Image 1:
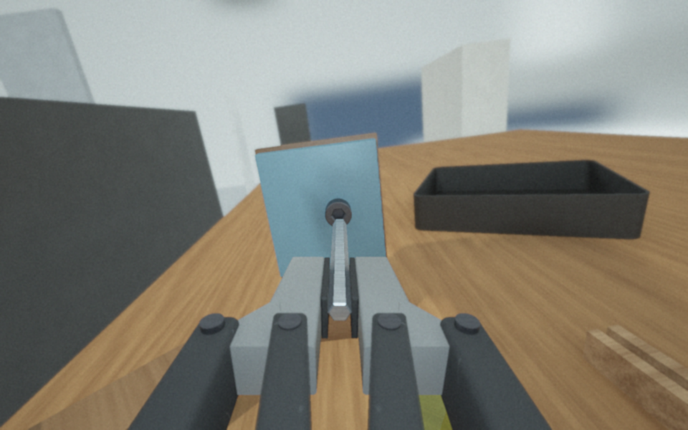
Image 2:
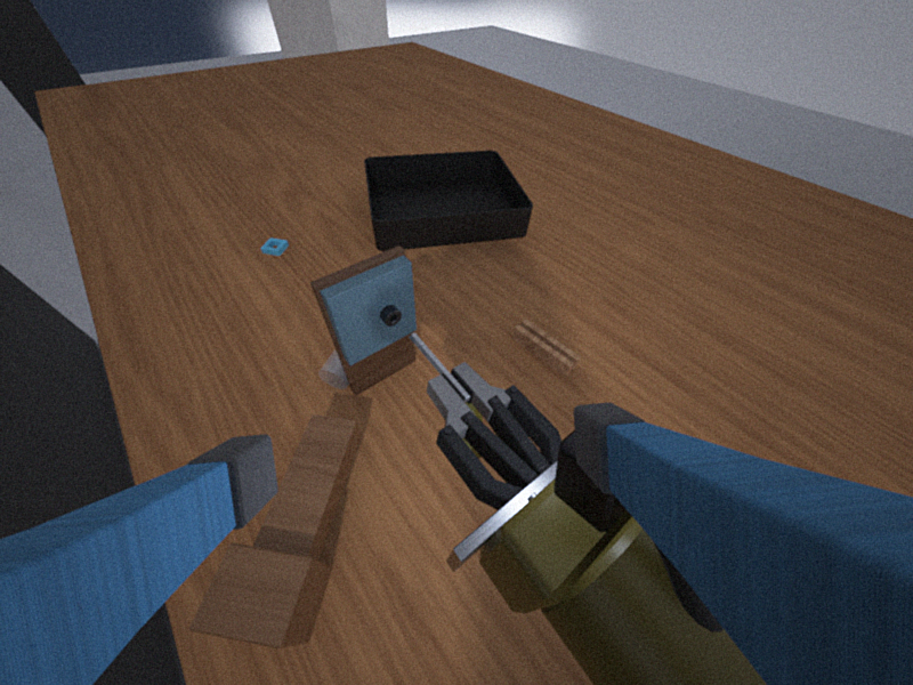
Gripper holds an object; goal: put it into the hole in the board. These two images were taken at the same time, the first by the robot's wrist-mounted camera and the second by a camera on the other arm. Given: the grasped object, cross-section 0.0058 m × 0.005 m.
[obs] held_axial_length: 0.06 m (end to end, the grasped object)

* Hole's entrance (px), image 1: (338, 215)
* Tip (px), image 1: (339, 224)
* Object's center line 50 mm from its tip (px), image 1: (339, 289)
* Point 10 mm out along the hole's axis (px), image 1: (338, 221)
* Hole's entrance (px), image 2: (393, 318)
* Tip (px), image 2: (412, 335)
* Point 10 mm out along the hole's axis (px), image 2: (401, 327)
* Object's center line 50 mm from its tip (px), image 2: (457, 387)
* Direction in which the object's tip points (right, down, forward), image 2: [-0.60, -0.65, 0.47]
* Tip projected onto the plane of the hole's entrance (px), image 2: (394, 315)
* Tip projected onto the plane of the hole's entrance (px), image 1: (338, 208)

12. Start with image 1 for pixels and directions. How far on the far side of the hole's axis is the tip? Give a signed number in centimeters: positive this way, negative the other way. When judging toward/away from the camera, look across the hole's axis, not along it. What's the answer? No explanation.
-0.34

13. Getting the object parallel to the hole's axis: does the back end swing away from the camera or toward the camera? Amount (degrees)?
Toward, 1 degree

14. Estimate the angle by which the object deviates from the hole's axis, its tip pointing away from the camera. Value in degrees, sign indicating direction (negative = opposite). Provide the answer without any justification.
-1

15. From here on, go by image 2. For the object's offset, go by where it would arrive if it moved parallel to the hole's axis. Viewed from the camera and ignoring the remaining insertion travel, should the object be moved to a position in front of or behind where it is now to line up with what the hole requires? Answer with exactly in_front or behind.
behind
